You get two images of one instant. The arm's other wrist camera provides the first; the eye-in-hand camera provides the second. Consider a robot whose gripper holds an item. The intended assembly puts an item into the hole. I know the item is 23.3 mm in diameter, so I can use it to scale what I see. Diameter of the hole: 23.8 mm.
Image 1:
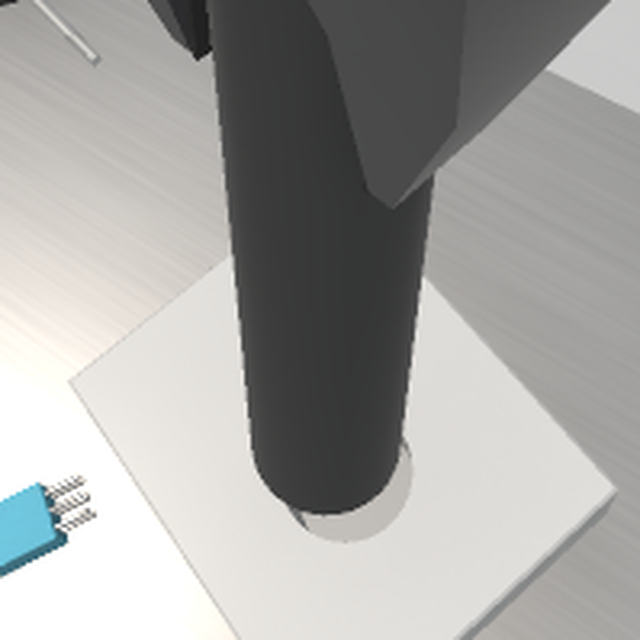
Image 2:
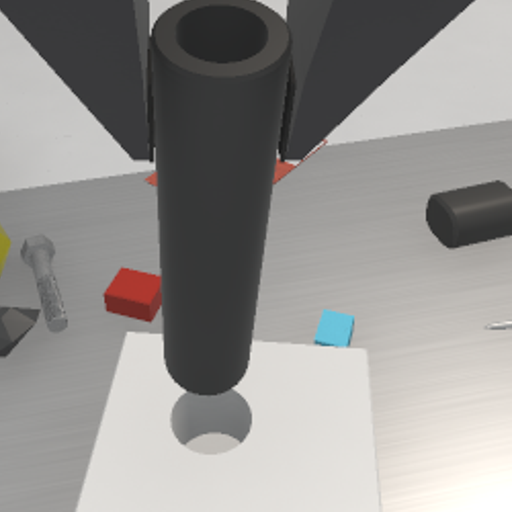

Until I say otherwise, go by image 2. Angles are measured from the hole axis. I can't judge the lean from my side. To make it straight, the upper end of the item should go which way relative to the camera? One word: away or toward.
away
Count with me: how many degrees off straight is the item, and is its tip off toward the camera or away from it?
15 degrees, away from the camera.
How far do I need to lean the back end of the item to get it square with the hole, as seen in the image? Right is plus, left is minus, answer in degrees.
-3°
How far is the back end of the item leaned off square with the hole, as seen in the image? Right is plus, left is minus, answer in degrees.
3°
